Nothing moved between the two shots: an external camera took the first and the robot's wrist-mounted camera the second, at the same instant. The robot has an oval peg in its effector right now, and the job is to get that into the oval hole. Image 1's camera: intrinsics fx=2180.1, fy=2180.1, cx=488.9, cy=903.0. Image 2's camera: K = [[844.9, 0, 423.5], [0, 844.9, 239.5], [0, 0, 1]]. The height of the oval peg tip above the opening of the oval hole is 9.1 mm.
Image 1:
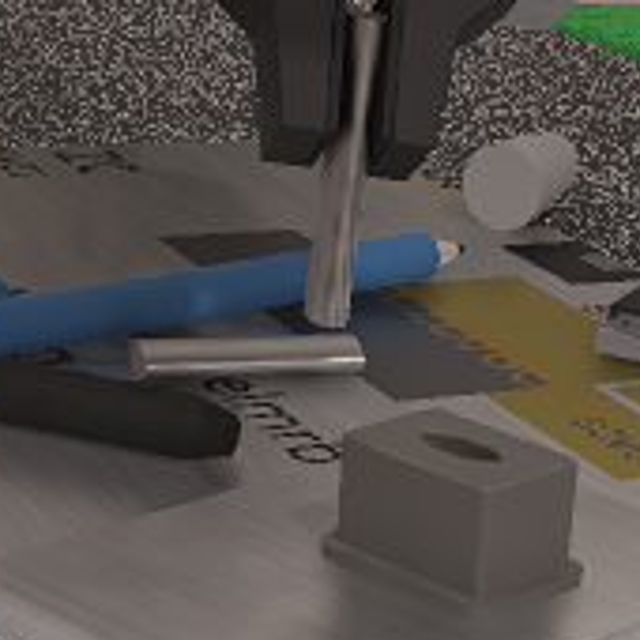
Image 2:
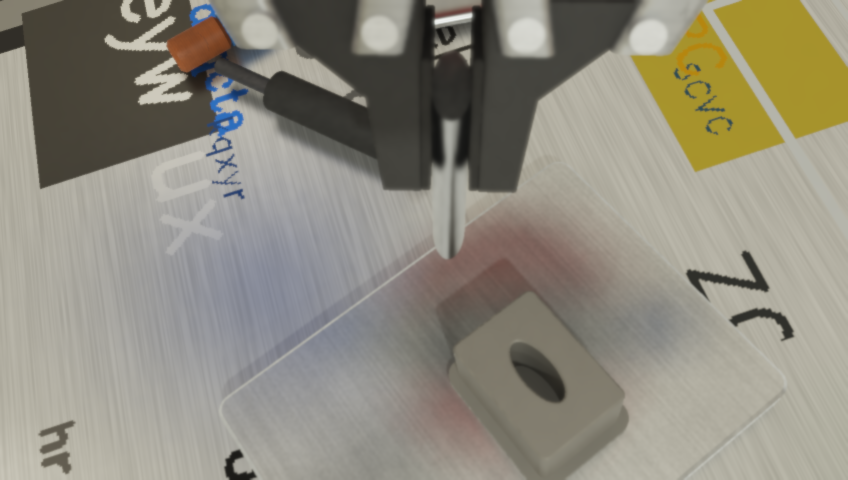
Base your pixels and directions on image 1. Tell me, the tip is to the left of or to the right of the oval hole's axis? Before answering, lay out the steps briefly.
Tip at (325, 316), oval hole at (460, 445)
Gap along the axis ≈ 9.1 mm
Pushed straight in, it lands at (322, 384)
Its miss has a component of 141.4 px to the left
Scale that way ≈ 7.7 px/mm
Offset = 141.4 / 7.7 = 18.4 mm
Answer: Left
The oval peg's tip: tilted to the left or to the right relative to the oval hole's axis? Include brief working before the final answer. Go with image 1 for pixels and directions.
Tip at (325, 316)
30 mm back along its center line: (356, 77)
If it were straight, that would be at (335, 77)
The difference has a component of 20.5 px to the right
At about 8.02 px/mm, that's 20.5 / 8.02 = 2.6 mm
Its rear end leans asin(2.6 / 30) = 5° that way, so its tip points to the left
Answer: Left
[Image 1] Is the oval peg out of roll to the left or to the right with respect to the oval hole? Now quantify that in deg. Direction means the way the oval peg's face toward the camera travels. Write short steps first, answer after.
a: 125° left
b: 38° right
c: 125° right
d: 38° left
Across its tip, its midline runs from (304, 314) to (345, 319)
Matched to the oval hole, that would run from (310, 317) to (339, 315)
So it's rolled about 38° to the left
Answer: d
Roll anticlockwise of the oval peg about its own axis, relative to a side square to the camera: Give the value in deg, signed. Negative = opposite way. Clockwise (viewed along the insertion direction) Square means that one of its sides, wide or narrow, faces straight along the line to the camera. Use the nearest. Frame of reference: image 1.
9
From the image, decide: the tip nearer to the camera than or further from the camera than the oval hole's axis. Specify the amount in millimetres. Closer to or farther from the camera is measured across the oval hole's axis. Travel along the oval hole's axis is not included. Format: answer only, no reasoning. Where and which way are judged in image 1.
20.6 mm further
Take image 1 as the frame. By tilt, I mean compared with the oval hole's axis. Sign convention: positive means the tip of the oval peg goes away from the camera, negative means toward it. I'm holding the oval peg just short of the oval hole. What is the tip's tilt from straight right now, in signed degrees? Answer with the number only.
-5
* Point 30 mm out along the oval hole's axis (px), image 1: (479, 203)
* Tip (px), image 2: (448, 227)
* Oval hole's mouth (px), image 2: (537, 370)
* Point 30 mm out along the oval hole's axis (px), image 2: (538, 303)
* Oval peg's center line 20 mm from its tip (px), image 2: (450, 160)
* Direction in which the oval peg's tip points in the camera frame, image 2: [0.01, 0.51, 0.86]
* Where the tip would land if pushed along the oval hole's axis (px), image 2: (452, 250)
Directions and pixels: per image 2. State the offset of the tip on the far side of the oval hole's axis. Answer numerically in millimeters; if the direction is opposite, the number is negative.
24.6
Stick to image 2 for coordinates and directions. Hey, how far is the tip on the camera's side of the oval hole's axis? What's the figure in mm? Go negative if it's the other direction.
-24.6
